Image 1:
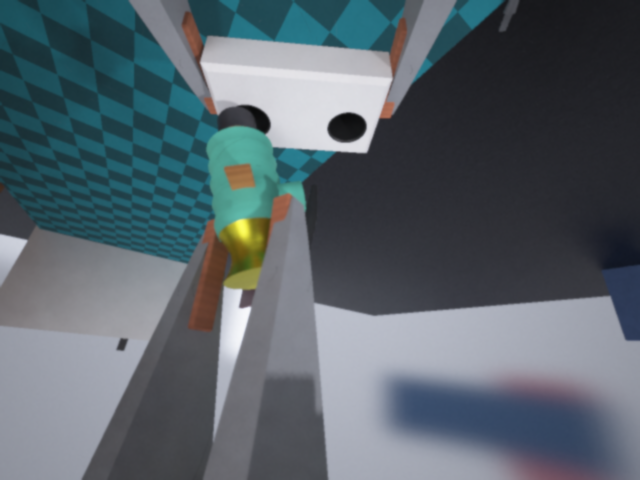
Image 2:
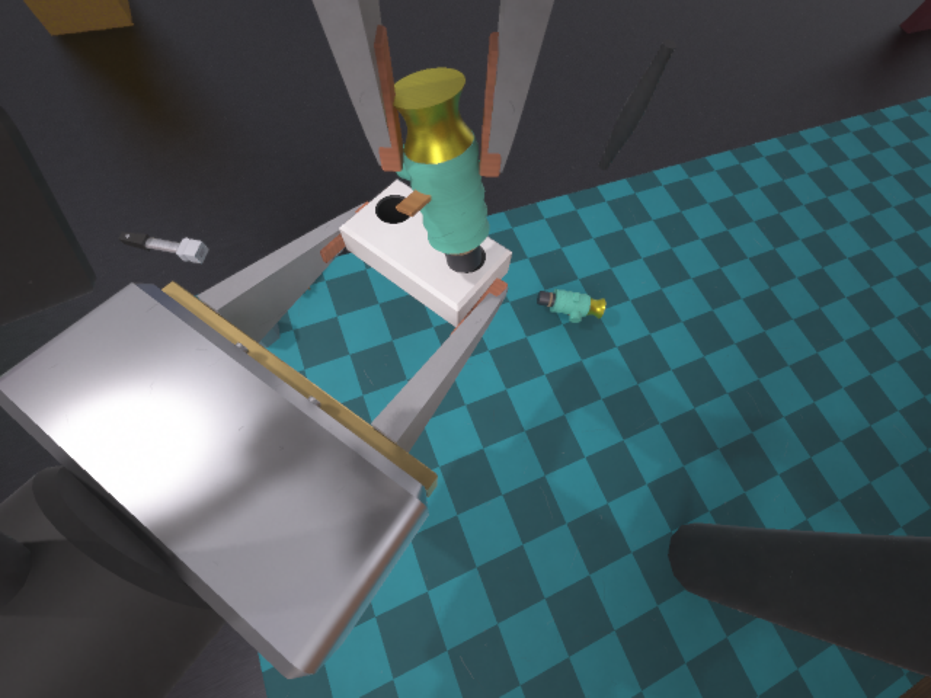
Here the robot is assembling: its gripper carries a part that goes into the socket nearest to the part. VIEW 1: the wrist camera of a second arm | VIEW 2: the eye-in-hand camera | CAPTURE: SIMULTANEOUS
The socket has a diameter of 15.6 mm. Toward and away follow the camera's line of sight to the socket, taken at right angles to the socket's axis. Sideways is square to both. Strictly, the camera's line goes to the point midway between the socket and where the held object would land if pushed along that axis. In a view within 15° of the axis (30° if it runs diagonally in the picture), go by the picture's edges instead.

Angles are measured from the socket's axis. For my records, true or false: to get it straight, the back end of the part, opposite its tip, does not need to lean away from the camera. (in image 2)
True

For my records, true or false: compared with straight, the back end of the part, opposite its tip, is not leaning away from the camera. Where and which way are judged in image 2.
False

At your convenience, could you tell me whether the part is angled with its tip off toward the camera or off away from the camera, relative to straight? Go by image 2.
Toward

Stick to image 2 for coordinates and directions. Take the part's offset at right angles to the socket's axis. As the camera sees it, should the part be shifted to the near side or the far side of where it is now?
the far side

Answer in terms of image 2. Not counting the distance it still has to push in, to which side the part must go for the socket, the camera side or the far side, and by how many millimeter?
To the far side, 7 mm.

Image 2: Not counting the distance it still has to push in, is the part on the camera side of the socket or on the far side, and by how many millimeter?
On the camera side, 7 mm.

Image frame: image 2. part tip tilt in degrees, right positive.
11
